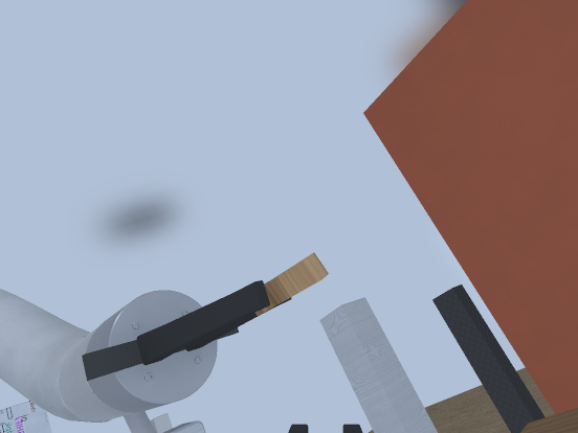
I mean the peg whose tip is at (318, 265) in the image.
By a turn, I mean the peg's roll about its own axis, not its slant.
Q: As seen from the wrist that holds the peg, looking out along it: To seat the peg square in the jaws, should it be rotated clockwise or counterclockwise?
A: counterclockwise

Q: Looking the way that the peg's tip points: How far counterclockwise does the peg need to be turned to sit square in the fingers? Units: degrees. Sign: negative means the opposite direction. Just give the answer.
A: 18

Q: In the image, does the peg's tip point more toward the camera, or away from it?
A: toward

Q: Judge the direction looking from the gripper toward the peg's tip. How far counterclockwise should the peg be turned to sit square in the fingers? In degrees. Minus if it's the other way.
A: 18

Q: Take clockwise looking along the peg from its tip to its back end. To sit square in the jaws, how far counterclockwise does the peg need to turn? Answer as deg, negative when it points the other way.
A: -18
